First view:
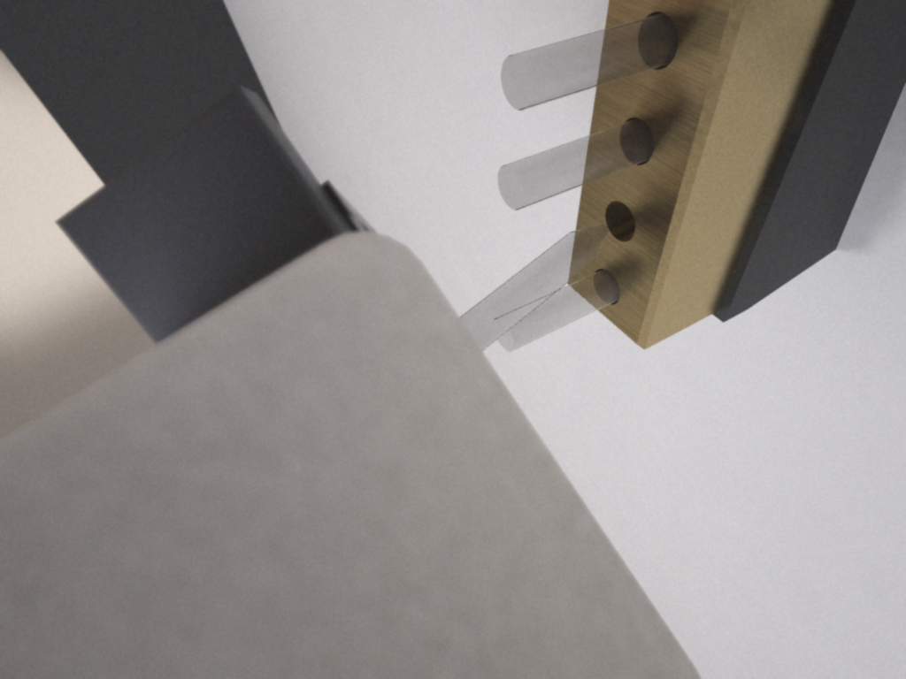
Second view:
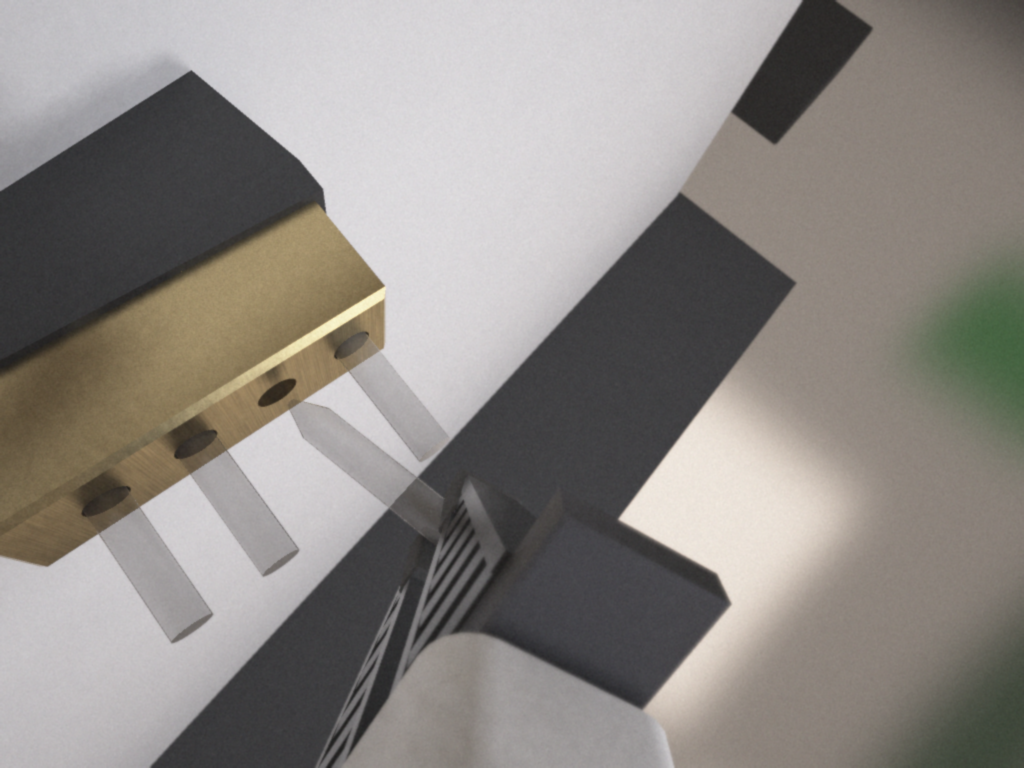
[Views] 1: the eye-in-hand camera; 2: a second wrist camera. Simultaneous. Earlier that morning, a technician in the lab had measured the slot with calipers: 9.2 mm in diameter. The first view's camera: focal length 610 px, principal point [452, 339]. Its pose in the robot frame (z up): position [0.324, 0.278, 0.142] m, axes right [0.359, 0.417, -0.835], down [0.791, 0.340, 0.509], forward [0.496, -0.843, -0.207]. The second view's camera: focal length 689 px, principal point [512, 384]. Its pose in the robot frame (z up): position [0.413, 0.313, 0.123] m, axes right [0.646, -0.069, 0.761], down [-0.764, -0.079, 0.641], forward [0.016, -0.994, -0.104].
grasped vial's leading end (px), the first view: [605, 228]
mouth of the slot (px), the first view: [619, 221]
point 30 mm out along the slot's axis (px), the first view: [505, 270]
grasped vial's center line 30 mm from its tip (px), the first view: [502, 309]
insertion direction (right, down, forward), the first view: [0.85, -0.39, 0.35]
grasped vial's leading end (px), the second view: [291, 402]
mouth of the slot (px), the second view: [277, 392]
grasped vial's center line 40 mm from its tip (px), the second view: [437, 520]
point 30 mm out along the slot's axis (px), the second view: [362, 505]
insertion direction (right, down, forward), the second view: [-0.63, -0.76, 0.17]
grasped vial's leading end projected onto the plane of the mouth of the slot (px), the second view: [282, 391]
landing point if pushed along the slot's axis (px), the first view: [616, 223]
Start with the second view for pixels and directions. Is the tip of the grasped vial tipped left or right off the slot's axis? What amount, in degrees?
left, 13°
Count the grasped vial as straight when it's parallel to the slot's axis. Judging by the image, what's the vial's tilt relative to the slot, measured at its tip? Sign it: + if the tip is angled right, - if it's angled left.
-13°
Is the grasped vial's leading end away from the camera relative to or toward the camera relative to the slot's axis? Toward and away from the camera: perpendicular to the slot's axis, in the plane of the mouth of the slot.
away
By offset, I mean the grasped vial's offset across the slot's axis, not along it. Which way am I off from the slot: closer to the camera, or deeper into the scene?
Deeper into the scene.
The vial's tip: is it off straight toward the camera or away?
Away, by 6°.
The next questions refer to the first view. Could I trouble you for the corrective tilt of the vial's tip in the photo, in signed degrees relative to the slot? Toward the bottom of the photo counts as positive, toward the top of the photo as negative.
+13°
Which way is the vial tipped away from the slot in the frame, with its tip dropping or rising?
rising
